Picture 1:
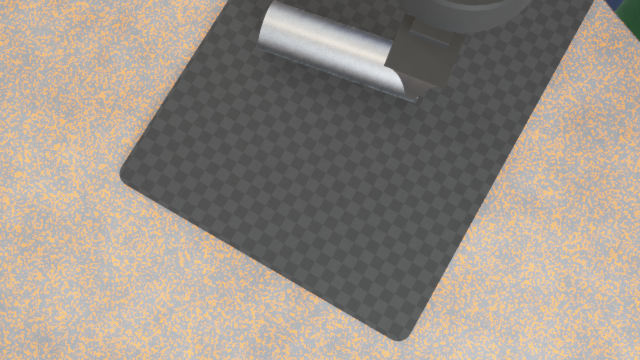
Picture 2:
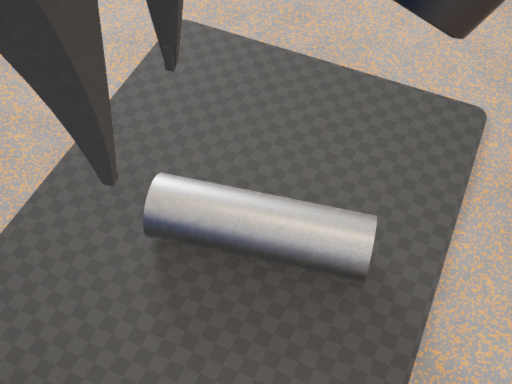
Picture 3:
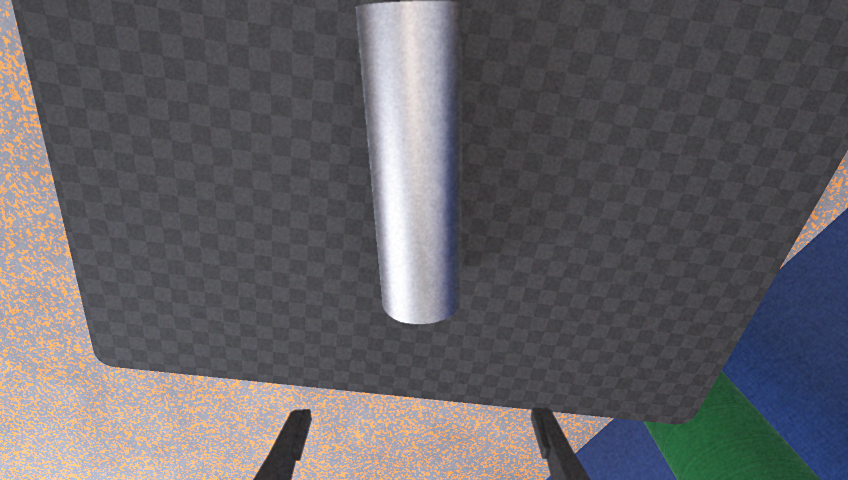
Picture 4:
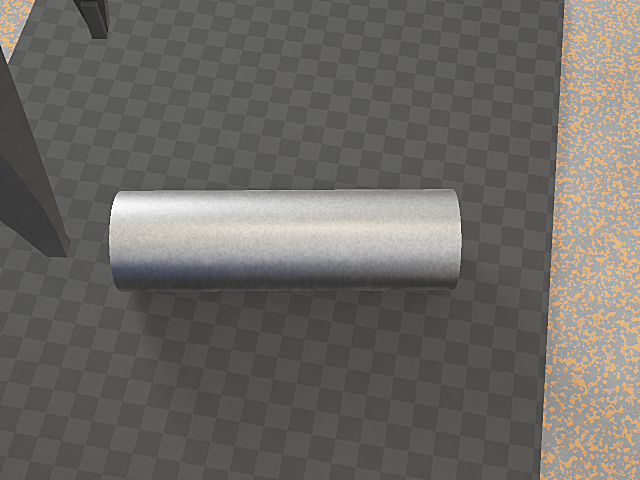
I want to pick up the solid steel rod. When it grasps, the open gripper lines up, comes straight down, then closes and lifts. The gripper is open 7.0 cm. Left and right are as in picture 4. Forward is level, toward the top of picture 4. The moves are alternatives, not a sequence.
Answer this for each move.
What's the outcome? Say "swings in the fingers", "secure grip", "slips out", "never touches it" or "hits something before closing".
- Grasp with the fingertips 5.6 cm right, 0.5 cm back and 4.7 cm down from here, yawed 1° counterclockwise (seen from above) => never touches it
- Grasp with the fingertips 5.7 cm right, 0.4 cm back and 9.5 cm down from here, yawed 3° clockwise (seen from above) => hits something before closing
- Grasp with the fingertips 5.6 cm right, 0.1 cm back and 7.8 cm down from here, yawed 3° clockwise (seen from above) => secure grip
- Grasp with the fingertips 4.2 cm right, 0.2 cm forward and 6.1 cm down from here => slips out
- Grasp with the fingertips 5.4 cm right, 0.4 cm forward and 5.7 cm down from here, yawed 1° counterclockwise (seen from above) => slips out
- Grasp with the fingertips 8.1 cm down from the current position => swings in the fingers
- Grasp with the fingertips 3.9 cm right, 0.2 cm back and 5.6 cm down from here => slips out
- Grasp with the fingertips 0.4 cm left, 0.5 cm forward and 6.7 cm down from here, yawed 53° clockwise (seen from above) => slips out
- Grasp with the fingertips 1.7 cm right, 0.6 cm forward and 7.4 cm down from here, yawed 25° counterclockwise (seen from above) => swings in the fingers
